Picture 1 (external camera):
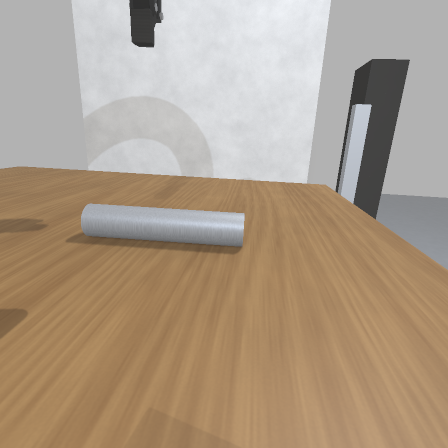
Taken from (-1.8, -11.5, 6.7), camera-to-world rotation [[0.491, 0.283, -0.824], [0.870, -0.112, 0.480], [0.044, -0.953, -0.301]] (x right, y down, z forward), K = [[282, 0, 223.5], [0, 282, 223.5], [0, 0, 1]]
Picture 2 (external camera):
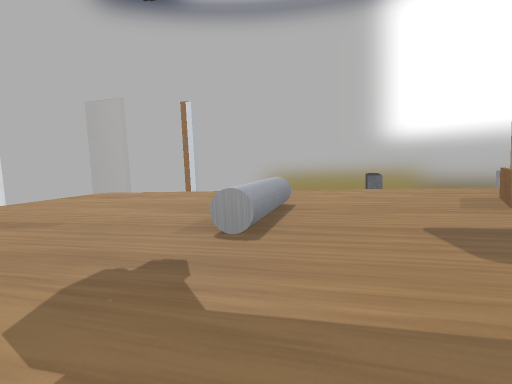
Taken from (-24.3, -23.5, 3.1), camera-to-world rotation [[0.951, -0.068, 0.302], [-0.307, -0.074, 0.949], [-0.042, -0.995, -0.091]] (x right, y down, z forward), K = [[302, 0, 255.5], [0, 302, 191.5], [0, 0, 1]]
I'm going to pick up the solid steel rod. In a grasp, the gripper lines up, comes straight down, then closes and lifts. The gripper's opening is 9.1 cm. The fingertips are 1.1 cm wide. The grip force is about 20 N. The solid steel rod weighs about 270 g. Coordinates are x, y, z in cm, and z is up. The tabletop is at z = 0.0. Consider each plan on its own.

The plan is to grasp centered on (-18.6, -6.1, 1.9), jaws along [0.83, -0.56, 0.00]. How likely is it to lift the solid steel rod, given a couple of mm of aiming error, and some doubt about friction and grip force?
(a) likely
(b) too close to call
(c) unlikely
c

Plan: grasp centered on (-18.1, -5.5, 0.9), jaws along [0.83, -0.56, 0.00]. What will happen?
It's held firmly, and lifts cleanly.

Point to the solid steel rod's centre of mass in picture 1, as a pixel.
(165, 224)
